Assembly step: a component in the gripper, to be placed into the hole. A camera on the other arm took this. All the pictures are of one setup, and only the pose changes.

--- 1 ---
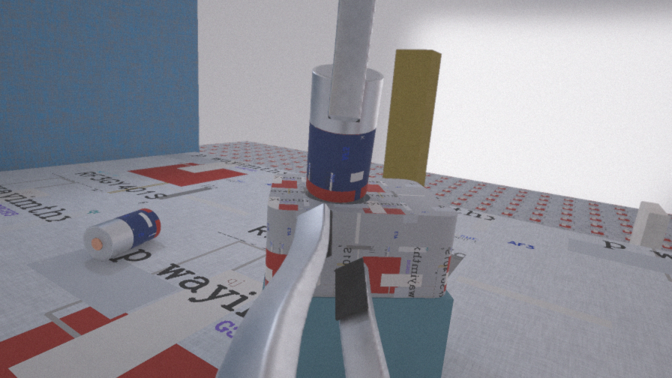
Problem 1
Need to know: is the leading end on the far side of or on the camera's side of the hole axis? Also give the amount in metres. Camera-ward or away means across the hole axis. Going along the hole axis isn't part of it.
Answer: Far side, 0.0001 m

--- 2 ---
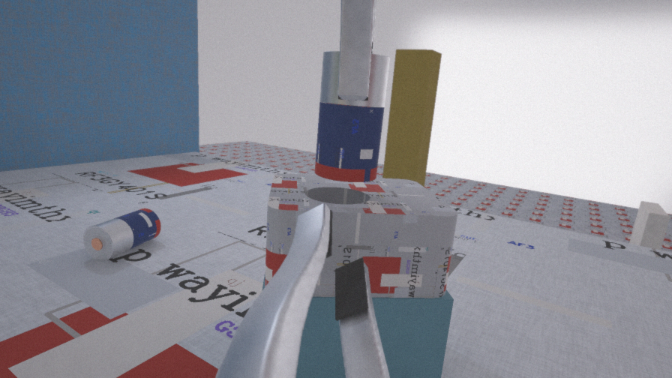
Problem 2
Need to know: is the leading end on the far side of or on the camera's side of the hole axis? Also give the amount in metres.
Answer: Camera's side, 0.0002 m

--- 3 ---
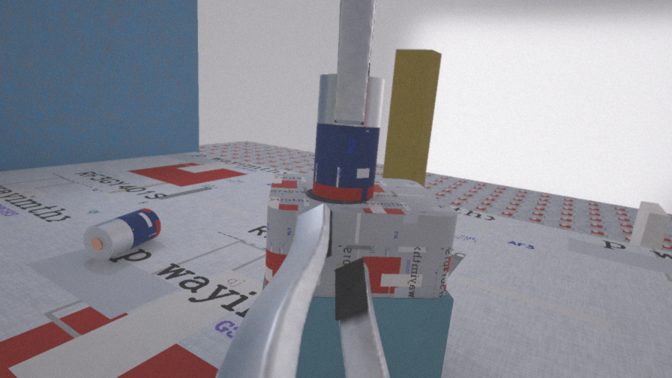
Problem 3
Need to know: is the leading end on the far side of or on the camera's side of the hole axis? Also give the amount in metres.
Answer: Camera's side, 0.0001 m

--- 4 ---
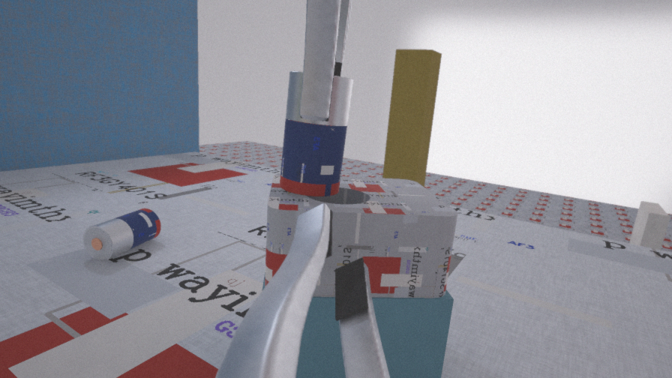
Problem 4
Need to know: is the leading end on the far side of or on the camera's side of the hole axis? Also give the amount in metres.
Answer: Far side, 0.0067 m

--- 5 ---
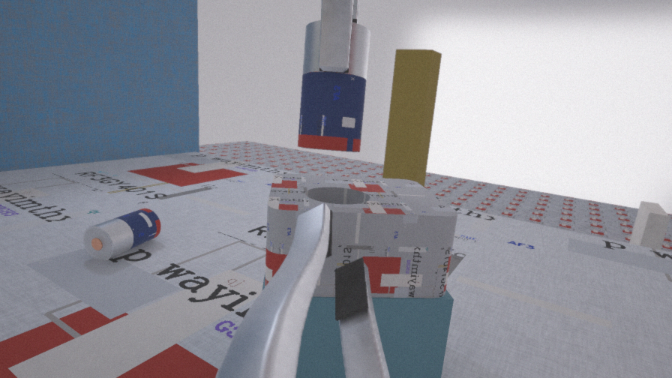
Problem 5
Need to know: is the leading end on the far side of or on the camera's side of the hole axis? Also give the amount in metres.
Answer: Far side, 0.0008 m

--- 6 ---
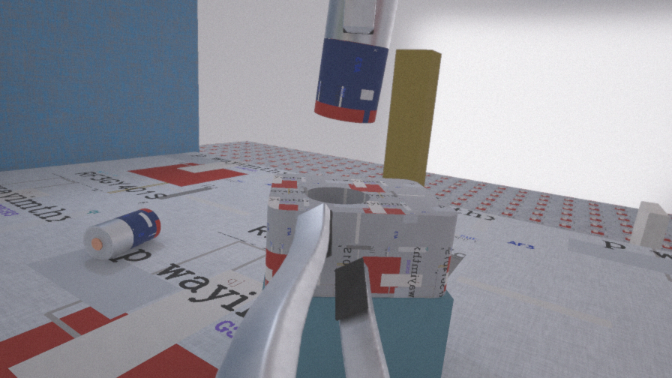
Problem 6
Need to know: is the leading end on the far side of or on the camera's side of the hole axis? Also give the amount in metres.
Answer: Far side, 0.0074 m

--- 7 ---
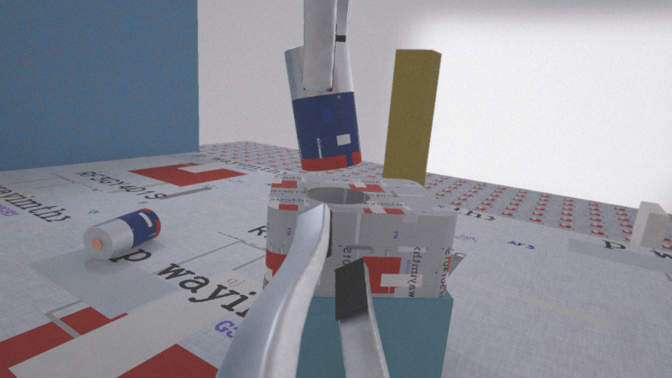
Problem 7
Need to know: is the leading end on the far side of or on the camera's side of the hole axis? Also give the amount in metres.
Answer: Far side, 0.0051 m

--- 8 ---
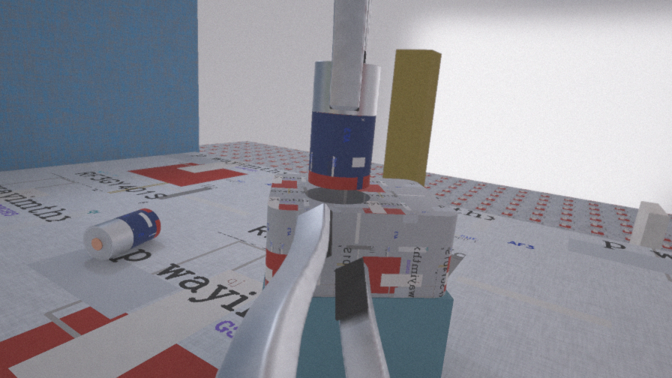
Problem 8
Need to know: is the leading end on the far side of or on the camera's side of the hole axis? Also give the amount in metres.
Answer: 0.0000 m
